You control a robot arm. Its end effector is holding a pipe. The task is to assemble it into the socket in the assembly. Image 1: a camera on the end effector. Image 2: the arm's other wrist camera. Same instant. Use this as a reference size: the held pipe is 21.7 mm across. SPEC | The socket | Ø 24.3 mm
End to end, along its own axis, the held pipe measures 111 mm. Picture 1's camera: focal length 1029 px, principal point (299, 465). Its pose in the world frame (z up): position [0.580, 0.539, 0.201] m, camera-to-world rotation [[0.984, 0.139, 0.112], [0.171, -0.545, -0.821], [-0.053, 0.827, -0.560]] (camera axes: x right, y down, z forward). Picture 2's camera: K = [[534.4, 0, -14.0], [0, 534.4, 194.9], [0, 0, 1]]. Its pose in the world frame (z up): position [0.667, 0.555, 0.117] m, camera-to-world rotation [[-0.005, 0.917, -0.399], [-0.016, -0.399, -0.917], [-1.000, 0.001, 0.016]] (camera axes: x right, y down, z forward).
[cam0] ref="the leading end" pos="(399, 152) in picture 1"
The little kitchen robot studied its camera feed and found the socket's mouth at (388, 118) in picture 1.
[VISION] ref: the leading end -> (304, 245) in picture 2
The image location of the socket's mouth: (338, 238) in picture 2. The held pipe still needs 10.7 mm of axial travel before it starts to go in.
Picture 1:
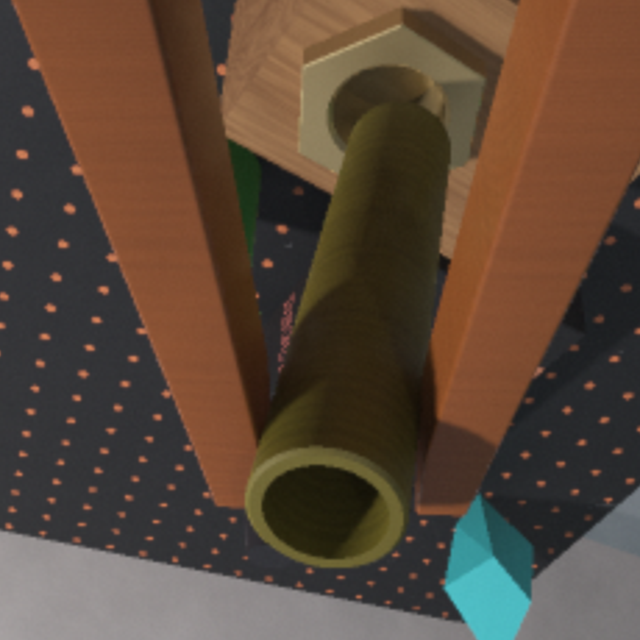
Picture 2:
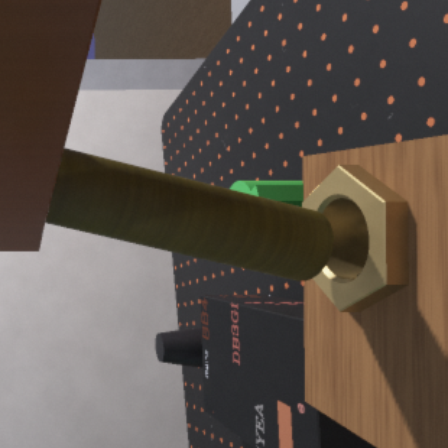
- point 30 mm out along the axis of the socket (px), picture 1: (387, 214)
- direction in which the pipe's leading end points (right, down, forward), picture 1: [0.16, -0.65, 0.74]
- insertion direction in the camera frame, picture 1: [0.05, -0.83, 0.56]
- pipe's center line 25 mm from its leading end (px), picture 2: (228, 227)
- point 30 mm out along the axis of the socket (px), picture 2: (237, 238)
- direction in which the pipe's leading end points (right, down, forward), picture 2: [0.97, 0.23, 0.13]
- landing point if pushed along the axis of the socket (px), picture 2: (340, 245)
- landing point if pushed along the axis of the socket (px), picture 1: (399, 119)
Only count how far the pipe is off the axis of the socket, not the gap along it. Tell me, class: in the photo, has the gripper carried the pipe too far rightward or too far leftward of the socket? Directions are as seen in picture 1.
It has carried it too far rightward.
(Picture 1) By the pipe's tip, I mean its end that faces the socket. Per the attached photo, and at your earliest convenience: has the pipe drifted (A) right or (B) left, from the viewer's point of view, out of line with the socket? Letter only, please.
A
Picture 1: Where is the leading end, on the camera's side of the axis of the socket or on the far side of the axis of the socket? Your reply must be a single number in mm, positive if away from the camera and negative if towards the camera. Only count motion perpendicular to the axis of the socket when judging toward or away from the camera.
0
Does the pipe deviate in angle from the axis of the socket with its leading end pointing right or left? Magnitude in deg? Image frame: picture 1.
5 deg right
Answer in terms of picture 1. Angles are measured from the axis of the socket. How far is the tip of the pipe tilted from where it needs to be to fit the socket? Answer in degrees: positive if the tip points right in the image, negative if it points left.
+5°
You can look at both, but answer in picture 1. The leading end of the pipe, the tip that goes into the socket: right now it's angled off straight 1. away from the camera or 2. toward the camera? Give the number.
1
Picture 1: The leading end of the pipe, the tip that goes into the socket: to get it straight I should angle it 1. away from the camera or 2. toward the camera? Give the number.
2
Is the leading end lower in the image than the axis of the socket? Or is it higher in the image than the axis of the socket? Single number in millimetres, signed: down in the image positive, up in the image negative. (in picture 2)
2
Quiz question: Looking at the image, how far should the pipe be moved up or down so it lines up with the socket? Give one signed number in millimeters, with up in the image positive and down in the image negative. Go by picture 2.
+2 mm
